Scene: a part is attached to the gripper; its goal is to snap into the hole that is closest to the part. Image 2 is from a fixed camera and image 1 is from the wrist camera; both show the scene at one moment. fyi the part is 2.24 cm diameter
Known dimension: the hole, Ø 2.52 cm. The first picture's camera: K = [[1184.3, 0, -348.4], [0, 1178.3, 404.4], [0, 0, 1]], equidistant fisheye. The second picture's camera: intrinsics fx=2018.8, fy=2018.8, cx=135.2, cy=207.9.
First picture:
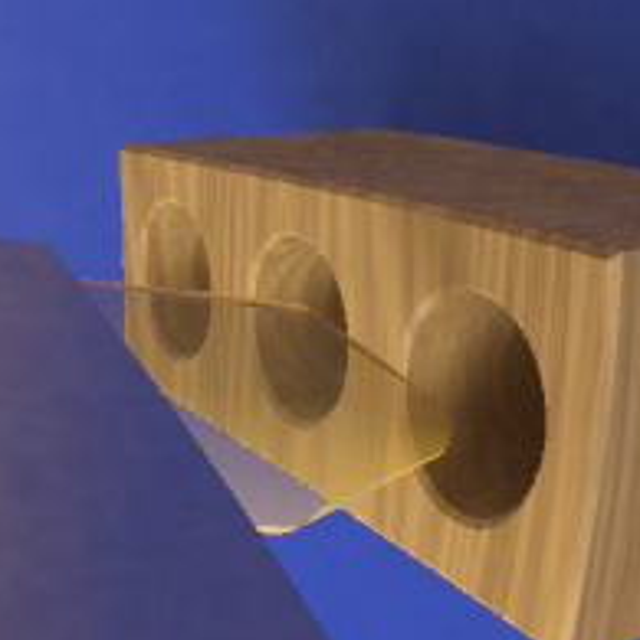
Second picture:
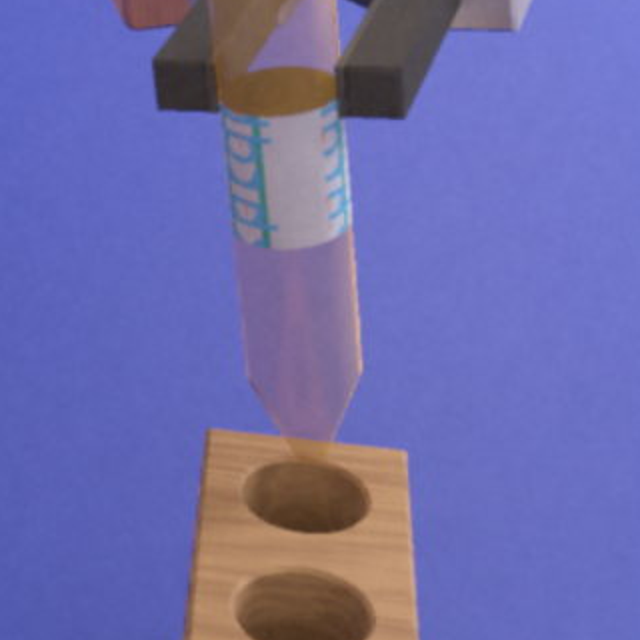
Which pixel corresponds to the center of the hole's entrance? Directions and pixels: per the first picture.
[466, 407]

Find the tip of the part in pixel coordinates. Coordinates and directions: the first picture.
[435, 429]

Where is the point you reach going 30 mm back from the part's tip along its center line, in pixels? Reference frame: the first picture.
[197, 411]

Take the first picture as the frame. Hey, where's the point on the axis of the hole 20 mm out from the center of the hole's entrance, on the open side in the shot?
[323, 431]

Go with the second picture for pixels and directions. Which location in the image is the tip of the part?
[311, 456]

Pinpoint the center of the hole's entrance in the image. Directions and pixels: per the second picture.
[304, 493]

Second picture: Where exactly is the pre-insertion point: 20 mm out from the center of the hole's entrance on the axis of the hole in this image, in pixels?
[316, 409]

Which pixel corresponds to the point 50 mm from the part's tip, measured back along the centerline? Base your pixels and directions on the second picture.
[292, 235]

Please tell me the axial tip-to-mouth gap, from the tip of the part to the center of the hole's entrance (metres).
0.0071 m

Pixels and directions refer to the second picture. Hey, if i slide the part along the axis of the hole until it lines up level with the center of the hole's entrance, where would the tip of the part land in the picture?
[307, 485]

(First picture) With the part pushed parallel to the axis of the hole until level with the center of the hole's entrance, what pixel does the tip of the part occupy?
[483, 421]

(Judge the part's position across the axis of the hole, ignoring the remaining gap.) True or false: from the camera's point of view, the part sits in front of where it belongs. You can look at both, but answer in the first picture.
True

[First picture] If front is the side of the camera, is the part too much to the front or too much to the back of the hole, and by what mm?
Too much to the front, 2.6 mm.

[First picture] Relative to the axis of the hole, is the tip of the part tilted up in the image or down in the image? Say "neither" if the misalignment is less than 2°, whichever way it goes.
Down

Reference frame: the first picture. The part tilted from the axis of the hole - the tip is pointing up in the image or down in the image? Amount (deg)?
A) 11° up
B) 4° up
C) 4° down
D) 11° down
D

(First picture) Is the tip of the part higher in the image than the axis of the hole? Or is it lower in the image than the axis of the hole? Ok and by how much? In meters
Lower, 0.0018 m

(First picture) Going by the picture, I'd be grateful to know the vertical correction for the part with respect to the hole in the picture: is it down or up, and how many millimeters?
Up, 1.8 mm
